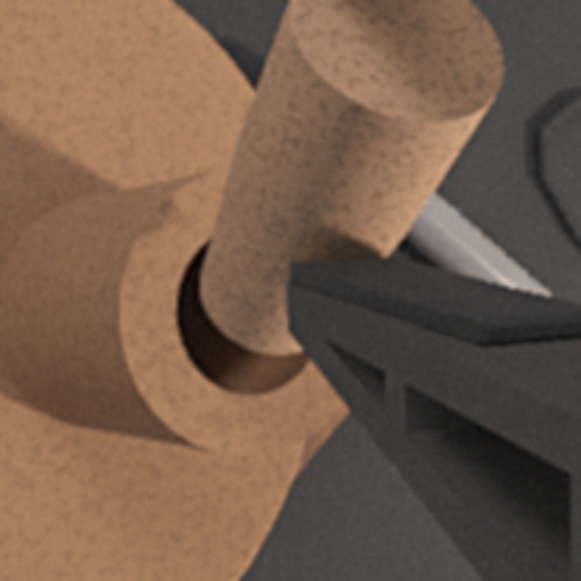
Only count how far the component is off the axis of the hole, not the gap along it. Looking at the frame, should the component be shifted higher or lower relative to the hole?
Lower

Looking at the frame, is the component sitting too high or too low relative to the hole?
Too high

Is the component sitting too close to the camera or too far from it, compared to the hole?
Too close

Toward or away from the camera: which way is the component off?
Toward the camera

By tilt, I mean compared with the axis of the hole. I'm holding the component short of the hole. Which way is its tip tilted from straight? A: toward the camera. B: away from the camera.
B

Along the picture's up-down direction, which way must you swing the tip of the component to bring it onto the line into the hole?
Upward
